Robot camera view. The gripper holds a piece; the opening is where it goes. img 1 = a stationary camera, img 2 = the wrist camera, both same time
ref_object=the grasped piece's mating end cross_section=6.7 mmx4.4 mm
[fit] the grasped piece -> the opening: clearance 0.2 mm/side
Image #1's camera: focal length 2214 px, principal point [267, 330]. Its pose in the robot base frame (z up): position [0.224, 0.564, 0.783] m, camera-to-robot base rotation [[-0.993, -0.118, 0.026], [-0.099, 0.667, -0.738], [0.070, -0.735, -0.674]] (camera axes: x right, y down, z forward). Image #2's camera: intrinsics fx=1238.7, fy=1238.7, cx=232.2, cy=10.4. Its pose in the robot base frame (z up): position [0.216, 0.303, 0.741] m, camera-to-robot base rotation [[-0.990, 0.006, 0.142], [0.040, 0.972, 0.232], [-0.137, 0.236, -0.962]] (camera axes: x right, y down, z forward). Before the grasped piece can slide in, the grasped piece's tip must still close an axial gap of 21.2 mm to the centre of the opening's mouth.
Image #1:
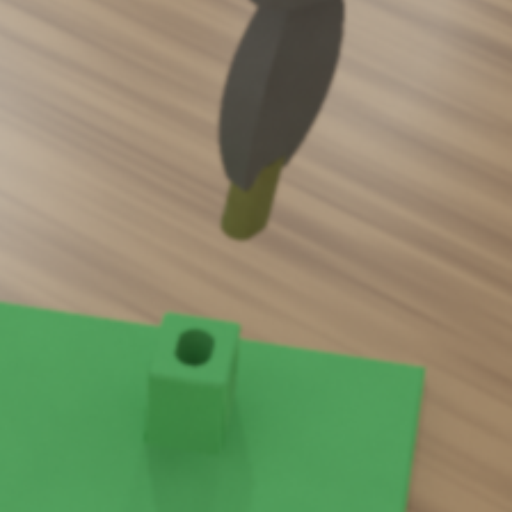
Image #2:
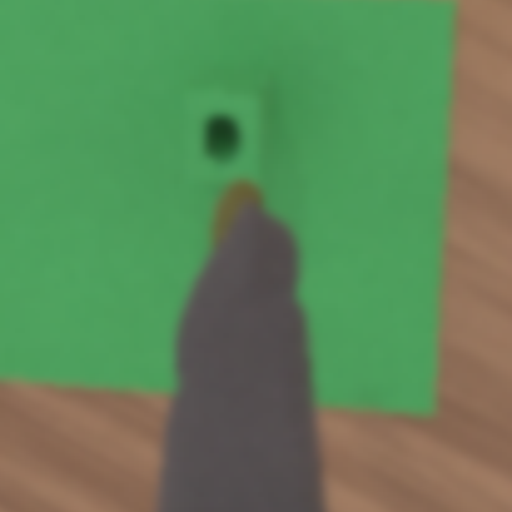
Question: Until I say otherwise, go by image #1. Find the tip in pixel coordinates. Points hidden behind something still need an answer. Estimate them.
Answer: [243, 225]
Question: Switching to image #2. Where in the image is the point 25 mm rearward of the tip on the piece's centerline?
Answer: [236, 310]
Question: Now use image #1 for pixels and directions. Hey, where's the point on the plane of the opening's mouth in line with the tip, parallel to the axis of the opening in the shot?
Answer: [233, 352]
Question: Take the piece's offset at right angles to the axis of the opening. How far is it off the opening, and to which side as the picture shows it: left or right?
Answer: 5 mm to the right
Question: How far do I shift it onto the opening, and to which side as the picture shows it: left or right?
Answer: 5 mm to the left
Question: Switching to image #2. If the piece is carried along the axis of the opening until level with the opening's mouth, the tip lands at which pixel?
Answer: [259, 141]
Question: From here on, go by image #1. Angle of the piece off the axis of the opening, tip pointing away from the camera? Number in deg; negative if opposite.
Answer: 1
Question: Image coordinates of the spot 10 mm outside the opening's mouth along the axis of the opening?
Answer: [198, 288]
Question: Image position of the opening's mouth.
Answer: [194, 347]
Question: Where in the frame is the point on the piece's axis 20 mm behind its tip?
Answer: [275, 97]
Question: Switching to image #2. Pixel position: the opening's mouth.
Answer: [221, 139]
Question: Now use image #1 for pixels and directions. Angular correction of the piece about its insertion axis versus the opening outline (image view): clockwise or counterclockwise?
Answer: counterclockwise
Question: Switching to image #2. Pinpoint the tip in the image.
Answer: [237, 204]
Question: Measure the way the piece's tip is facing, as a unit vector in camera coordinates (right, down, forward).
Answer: [0.01, -0.25, 0.97]
